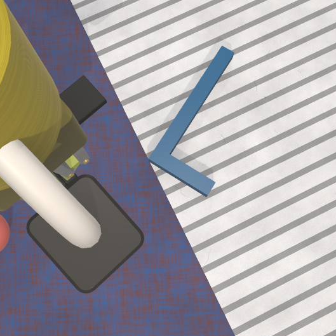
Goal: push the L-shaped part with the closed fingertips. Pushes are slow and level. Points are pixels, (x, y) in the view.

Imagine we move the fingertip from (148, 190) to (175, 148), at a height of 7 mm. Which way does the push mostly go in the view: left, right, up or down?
up

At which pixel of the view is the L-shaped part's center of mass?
(191, 124)

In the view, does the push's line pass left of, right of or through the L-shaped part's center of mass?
Through it

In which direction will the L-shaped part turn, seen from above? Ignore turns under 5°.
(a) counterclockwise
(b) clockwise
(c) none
c
